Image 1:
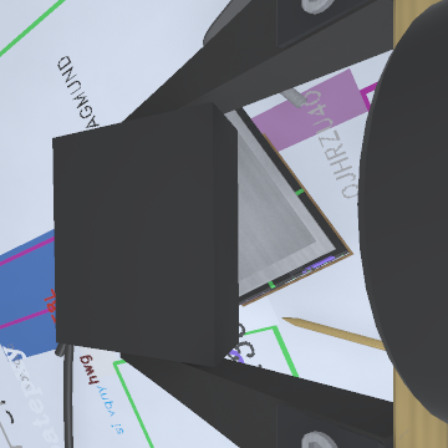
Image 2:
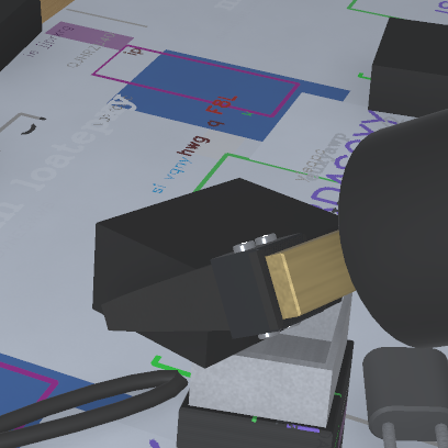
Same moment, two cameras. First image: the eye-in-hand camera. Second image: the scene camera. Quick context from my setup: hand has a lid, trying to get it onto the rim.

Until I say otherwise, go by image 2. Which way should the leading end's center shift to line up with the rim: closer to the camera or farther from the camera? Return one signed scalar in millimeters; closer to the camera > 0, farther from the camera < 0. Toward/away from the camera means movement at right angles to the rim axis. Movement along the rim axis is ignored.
1.0

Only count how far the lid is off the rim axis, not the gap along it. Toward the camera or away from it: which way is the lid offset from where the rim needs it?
Away

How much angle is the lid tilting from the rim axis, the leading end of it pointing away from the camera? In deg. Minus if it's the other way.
2

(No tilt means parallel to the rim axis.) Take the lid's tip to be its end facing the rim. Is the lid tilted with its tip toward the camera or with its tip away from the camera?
It's tilted 2° with its tip away from the camera.

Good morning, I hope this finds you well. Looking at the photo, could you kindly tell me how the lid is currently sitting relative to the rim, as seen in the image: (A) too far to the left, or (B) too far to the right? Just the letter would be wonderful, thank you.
A

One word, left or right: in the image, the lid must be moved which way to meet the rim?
right

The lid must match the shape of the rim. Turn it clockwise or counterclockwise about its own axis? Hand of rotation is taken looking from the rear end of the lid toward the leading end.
counterclockwise

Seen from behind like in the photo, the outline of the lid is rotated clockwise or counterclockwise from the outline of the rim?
clockwise

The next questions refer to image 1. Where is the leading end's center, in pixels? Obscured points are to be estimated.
(161, 239)

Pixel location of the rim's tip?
(209, 204)

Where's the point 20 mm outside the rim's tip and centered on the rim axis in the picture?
(188, 196)

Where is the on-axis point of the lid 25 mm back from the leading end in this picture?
(128, 238)

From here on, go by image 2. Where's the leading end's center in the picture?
(220, 305)

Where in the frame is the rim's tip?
(278, 318)

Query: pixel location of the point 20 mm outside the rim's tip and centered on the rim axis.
(284, 258)

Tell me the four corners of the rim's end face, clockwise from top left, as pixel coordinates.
(233, 274), (352, 292), (332, 370), (192, 348)

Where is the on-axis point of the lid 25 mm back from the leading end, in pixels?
(226, 231)

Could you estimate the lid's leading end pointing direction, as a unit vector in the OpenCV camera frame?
[-0.09, 0.95, 0.28]

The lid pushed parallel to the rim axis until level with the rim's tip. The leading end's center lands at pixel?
(220, 311)

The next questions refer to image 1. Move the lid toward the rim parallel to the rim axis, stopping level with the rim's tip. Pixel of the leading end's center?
(164, 240)
